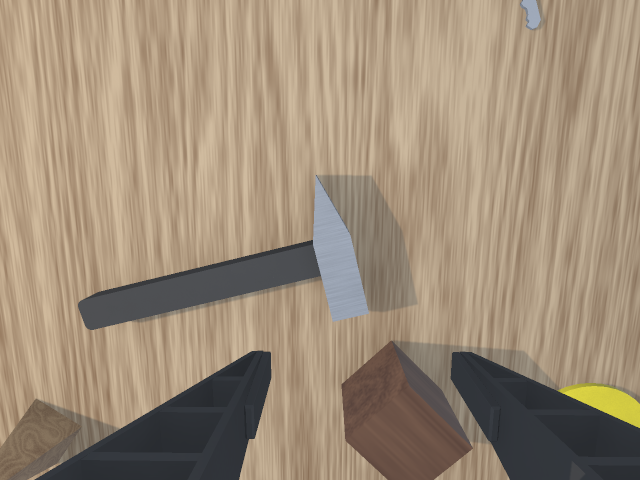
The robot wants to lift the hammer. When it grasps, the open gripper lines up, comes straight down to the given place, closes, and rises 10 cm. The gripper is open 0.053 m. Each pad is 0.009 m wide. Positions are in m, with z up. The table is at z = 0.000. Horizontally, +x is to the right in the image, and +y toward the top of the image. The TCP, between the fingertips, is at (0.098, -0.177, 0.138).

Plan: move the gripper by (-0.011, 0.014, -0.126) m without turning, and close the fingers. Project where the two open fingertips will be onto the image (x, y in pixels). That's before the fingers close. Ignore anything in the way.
(283, 241) and (367, 241)

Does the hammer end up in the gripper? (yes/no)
yes
